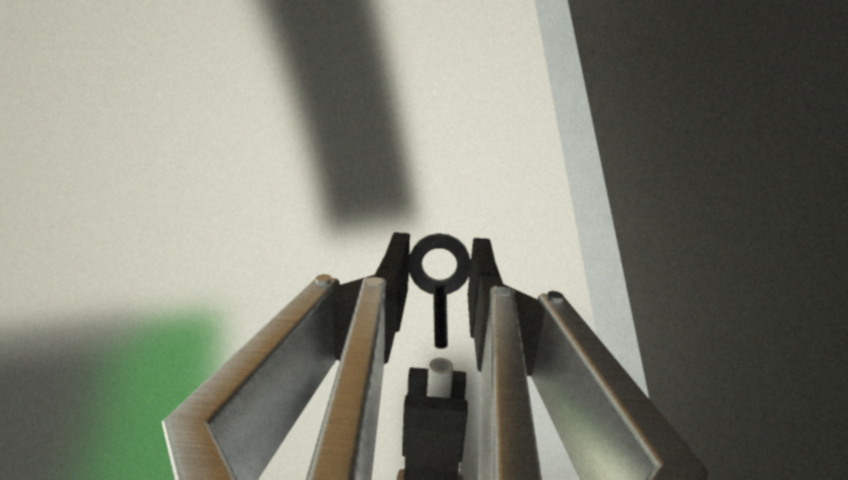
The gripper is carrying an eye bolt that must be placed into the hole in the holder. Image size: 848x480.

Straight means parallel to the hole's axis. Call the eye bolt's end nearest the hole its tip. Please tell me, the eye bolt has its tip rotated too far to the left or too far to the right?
Too far to the right.
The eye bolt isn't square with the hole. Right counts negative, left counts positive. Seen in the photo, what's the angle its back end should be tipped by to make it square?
-5.1°
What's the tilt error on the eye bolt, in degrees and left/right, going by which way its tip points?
5.1° right
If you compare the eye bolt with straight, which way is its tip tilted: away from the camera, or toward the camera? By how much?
Toward the camera, 9.6 degrees
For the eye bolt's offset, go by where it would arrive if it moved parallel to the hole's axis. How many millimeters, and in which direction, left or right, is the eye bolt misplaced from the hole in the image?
0.7 mm, left
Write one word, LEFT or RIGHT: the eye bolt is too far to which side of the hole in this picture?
LEFT
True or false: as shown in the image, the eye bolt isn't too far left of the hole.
False
